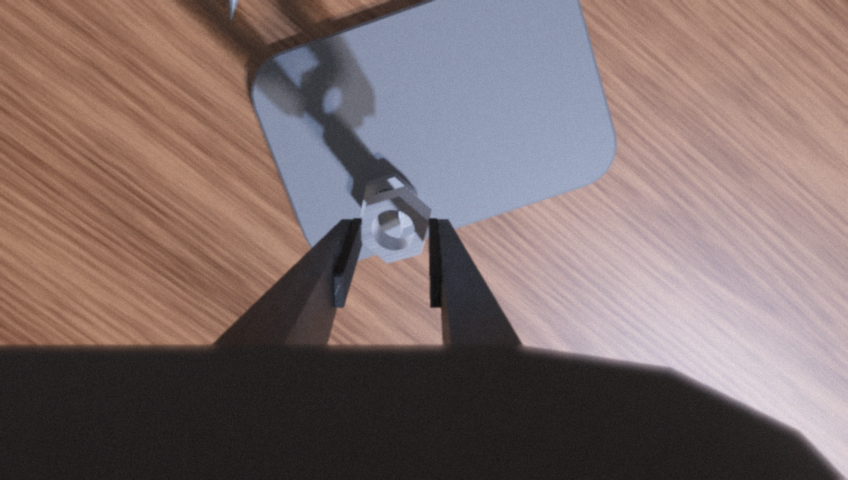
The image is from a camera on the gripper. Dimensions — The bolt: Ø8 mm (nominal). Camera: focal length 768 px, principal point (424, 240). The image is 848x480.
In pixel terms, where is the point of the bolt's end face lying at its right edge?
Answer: (401, 229)
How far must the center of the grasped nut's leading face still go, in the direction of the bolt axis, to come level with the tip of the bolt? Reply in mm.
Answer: Can't tell exactly when looking along the axis: roughly 1 to 19 mm. A look from the side would settle it.
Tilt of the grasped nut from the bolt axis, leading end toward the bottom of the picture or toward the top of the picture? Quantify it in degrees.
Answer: Up, 7°
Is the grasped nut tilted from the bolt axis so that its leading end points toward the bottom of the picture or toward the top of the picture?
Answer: Up
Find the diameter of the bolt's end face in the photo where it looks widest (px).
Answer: 35 px
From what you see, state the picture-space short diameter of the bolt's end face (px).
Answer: 34 px
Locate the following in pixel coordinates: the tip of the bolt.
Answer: (384, 229)
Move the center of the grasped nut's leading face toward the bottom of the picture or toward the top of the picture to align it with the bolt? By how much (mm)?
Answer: Down, 3.8 mm
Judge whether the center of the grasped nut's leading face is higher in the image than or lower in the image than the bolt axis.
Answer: Higher
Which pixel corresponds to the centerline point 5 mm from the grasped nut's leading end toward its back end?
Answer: (394, 227)
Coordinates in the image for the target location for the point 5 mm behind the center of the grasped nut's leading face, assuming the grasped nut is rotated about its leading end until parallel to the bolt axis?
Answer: (397, 224)
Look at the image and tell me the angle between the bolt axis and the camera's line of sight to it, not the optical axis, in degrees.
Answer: 15°
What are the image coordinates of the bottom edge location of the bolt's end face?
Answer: (384, 246)
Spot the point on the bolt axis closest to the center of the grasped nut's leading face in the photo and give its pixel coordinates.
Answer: (382, 236)
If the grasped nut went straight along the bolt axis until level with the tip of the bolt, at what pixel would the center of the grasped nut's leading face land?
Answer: (399, 212)
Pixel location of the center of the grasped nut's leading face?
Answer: (398, 218)
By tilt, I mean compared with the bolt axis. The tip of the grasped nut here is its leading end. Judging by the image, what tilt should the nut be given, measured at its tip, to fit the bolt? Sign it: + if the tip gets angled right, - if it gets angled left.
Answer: -7°
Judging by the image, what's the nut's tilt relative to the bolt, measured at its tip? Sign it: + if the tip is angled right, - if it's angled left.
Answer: 7°
